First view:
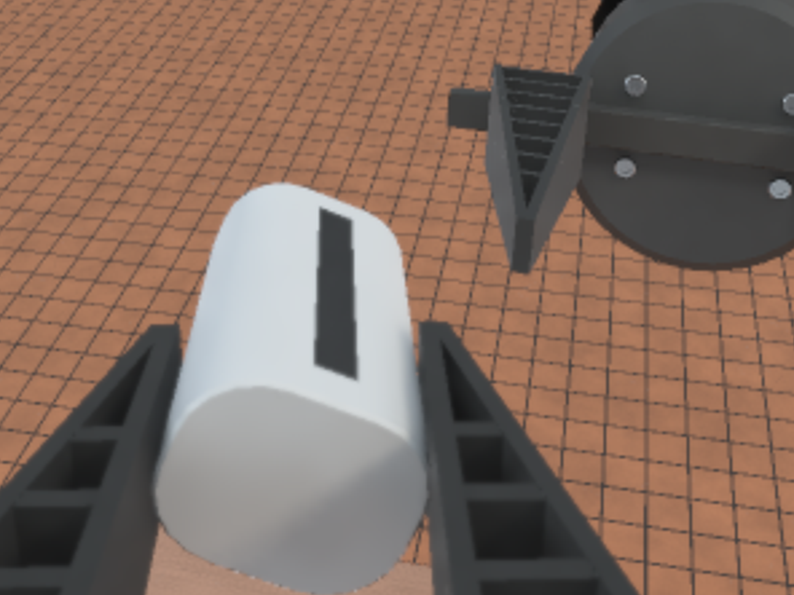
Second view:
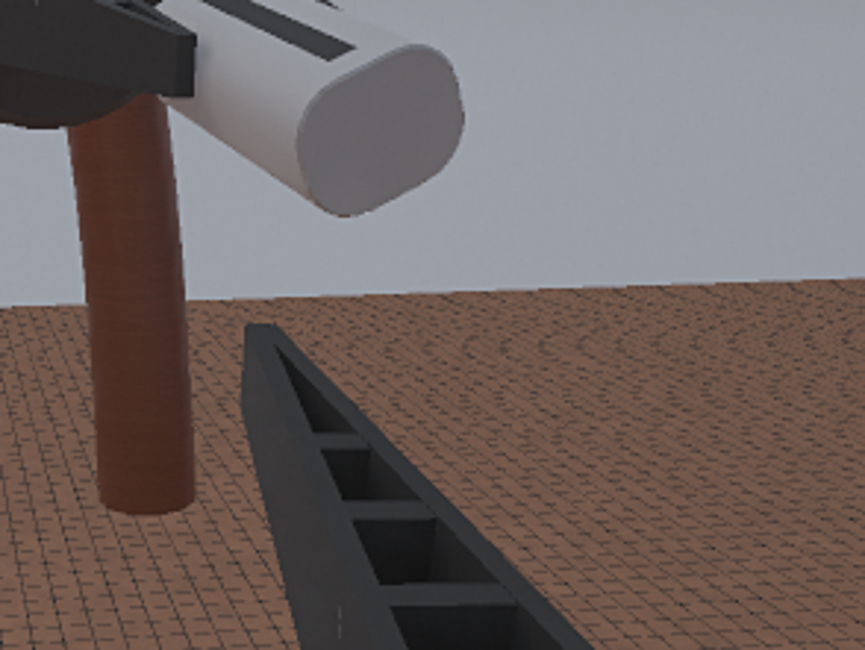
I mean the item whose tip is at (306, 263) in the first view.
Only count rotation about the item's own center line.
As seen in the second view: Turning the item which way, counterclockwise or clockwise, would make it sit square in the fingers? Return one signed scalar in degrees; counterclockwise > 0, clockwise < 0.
-23.8

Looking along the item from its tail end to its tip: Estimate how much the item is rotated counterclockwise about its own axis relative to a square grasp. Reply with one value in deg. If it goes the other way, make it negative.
-23.8
